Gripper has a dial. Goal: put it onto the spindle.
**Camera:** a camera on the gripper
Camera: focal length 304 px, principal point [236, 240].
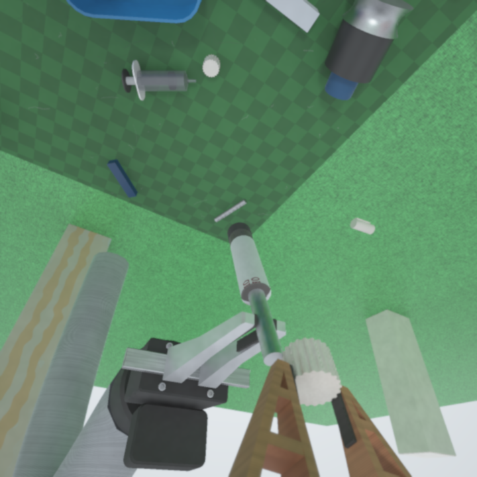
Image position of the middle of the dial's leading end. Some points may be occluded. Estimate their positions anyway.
[305, 355]
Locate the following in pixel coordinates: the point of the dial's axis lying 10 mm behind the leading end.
[311, 377]
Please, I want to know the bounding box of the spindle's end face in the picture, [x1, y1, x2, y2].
[263, 352, 284, 366]
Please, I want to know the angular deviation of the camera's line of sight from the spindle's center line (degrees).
55°
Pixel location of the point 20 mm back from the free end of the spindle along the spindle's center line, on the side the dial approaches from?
[288, 409]
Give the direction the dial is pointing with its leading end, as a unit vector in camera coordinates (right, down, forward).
[0.00, -0.47, 0.88]
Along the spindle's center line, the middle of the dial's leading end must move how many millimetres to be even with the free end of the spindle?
2 mm
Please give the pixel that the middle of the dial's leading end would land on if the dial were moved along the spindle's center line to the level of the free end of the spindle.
[304, 351]
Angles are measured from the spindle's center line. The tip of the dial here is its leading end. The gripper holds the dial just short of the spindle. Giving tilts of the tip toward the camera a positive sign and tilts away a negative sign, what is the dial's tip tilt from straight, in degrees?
-6°
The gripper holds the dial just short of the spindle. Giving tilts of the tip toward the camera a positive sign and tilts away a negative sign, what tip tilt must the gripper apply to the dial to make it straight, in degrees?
+6°
